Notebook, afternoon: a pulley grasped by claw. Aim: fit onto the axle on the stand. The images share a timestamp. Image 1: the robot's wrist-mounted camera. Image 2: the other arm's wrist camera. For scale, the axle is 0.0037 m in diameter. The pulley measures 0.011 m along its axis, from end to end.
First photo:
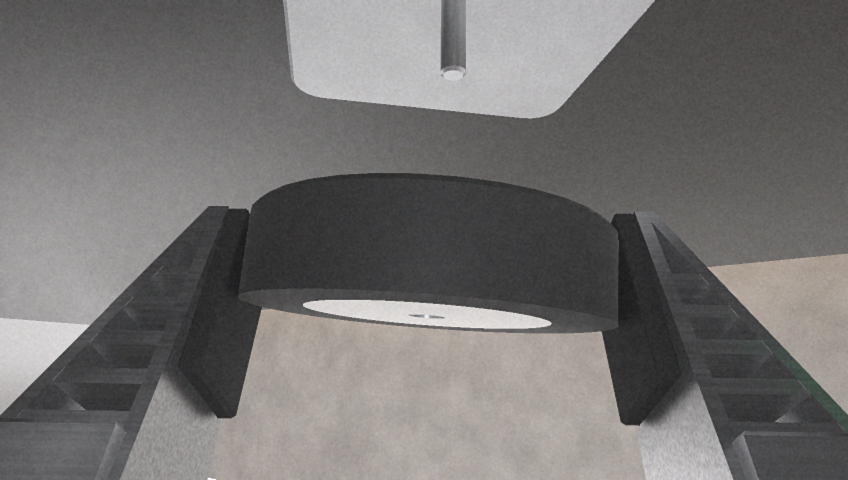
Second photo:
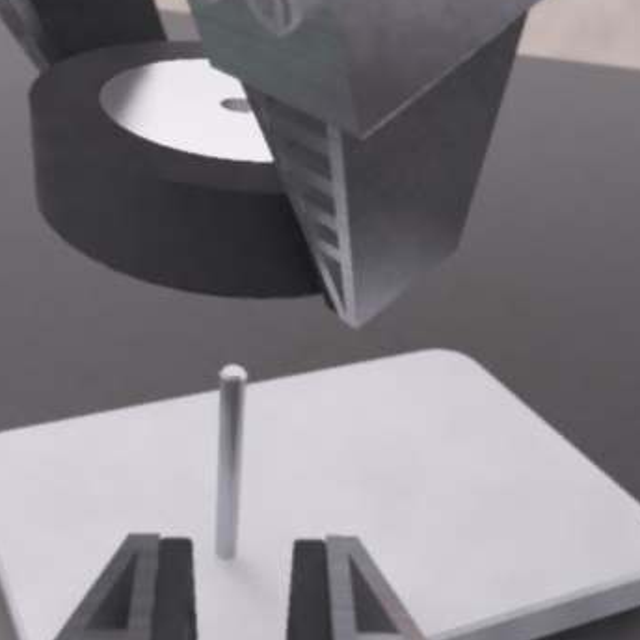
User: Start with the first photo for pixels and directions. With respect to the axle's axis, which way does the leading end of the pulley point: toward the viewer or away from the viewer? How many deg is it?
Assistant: Toward, 1°

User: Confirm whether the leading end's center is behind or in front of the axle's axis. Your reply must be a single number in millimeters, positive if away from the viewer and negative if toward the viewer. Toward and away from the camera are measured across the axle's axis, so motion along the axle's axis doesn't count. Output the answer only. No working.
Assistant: -3.0

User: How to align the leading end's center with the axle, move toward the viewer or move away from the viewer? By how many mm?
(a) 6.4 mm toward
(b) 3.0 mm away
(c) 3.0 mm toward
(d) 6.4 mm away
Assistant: b

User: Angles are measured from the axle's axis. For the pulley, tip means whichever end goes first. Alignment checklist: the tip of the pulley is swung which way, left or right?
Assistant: right

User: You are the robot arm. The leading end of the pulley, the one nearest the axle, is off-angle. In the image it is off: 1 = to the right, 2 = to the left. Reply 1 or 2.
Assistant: 1
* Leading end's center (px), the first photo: (432, 231)
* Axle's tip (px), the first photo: (453, 75)
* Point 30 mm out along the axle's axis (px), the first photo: (452, 283)
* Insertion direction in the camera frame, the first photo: [0.02, -0.97, 0.24]
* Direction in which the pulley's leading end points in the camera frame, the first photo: [0.08, -0.97, 0.22]
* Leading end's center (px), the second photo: (232, 205)
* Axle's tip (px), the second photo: (233, 370)
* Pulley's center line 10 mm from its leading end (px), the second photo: (239, 113)
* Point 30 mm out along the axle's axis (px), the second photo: (243, 138)
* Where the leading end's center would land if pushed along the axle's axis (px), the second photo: (225, 385)
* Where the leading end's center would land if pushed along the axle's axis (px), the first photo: (435, 63)

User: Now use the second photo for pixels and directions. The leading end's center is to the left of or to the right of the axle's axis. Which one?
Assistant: Left

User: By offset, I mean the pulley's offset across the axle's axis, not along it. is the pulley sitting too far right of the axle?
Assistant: no

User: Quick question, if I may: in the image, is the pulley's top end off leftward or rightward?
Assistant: It is off 3° rightward.
